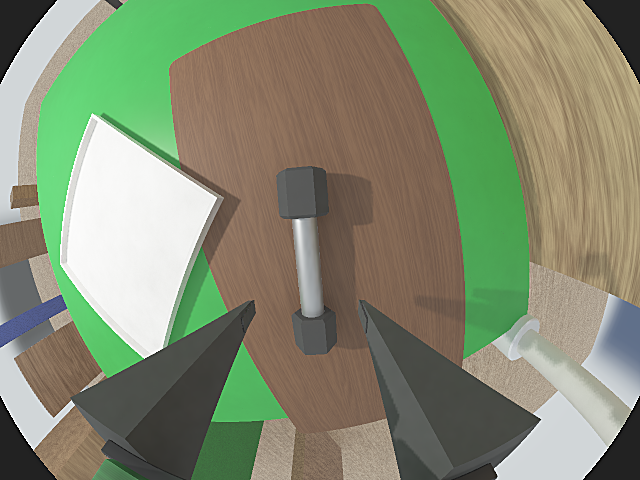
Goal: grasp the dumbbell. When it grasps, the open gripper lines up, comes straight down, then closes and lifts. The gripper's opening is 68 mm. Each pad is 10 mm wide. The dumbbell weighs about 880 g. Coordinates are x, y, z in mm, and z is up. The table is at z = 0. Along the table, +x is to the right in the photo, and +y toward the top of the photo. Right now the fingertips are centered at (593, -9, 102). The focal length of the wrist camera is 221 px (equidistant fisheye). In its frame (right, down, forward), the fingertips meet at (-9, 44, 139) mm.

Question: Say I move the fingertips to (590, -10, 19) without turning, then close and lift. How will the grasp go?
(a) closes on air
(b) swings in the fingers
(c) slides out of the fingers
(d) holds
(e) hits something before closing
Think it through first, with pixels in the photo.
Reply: Open fingertips: (275, 271) and (342, 270)
Their height above the table: 19 mm
Way in: clear.
The fingers overlap it by 14 mm from their tips.
Width at the pads: 24 mm
Once gripped, the pads press on it head-on.
Weight: about 880 g
Center of mass: (308, 267), 5 mm horizontally from the middle of where it's gripped
The pads can hold that.
Answer: d

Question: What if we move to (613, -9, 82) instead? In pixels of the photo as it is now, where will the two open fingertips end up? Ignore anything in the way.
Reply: (289, 295) and (381, 293)

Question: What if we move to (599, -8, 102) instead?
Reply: (263, 306) and (367, 305)
